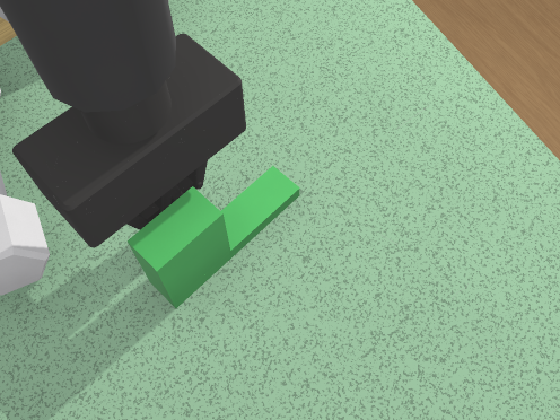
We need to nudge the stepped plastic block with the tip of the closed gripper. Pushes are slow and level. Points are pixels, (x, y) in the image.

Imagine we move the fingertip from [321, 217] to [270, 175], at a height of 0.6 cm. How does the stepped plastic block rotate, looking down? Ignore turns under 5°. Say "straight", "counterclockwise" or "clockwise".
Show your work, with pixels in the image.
In the image, it goes mostly left.
The center of mass is at [198, 241]. Projected to the push's height, it's at [202, 255].
The push's line passes above the center of mass.
Pushing left, above the center of mass, turns it counterclockwise.
Answer: counterclockwise
